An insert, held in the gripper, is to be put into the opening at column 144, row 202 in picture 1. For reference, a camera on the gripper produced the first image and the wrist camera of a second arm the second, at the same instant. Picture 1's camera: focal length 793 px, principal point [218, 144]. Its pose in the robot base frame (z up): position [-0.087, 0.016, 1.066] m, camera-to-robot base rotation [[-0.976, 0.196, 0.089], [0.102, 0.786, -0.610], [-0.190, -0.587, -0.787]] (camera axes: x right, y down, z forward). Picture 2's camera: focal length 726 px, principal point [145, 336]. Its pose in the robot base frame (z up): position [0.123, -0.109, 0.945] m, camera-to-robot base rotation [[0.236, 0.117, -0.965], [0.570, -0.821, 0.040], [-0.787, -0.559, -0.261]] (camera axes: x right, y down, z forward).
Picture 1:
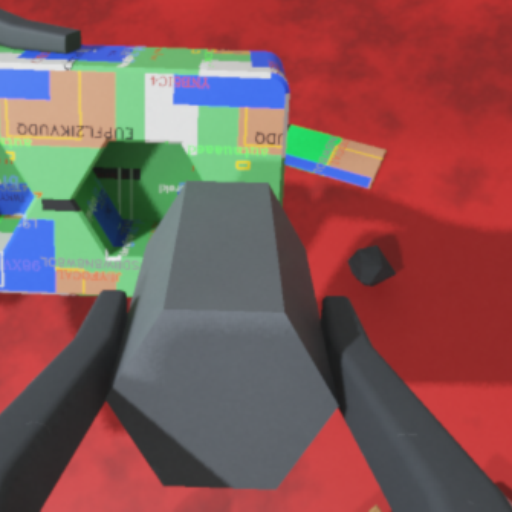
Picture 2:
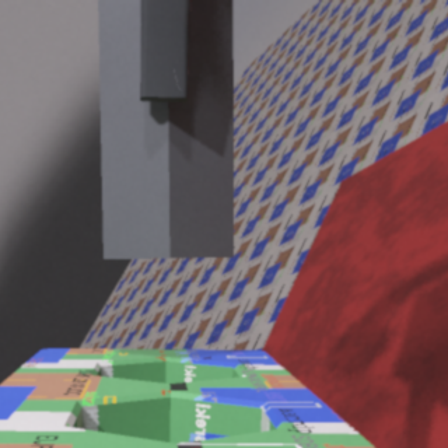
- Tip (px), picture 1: [225, 247]
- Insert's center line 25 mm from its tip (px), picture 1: [224, 295]
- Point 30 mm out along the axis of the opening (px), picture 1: [130, 249]
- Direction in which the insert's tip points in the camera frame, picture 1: [0.02, -0.28, 0.96]
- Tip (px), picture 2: [167, 257]
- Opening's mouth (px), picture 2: [167, 368]
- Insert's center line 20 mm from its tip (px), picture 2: [166, 182]
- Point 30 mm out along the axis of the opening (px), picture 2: [168, 243]
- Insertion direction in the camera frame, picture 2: [-0.01, 0.99, 0.11]
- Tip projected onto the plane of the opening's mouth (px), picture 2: [166, 355]
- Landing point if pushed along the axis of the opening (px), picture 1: [226, 206]
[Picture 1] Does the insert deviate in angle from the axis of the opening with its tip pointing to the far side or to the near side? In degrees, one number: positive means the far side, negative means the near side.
1.2
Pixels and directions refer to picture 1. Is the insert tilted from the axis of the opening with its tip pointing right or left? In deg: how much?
Right, 0.3°
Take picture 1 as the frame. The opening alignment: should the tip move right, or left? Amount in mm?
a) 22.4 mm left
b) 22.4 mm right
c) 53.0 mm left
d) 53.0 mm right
a
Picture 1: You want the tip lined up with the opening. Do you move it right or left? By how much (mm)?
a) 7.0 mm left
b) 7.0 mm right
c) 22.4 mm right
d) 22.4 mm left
d
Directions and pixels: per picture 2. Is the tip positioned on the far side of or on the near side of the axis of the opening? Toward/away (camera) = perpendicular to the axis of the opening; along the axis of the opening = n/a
Far side
